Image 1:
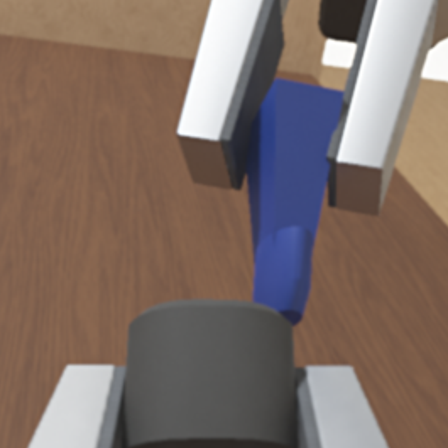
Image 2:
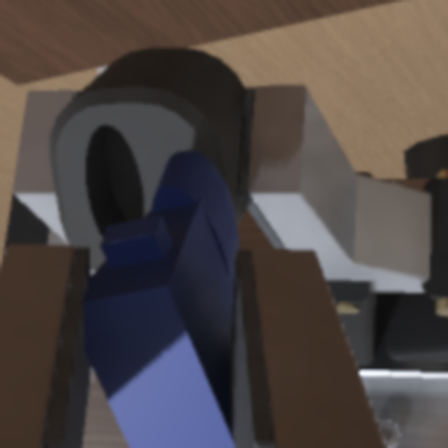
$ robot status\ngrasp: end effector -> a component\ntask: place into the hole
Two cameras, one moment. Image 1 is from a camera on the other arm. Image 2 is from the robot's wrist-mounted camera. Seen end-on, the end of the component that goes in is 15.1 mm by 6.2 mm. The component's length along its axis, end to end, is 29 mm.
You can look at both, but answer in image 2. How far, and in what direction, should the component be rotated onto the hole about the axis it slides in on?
12 degrees clockwise

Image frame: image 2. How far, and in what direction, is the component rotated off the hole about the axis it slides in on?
12 degrees counterclockwise

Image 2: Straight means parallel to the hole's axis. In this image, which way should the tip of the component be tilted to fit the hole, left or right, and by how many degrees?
Right, 5 degrees

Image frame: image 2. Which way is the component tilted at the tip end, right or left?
Left

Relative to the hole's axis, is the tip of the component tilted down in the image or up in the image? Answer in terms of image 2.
up

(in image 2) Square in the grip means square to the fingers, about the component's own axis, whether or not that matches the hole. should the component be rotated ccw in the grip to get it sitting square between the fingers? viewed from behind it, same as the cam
no
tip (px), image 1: (279, 321)
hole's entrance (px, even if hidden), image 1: (192, 333)
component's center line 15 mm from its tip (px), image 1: (285, 210)
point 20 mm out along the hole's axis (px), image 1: (195, 192)
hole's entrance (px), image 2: (114, 191)
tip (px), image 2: (207, 198)
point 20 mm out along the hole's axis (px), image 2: (45, 278)
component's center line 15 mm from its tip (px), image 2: (182, 282)
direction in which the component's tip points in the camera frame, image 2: [0.13, -0.48, 0.87]
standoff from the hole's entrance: 1.5 mm
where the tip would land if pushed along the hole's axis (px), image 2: (211, 192)
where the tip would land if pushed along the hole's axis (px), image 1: (279, 333)
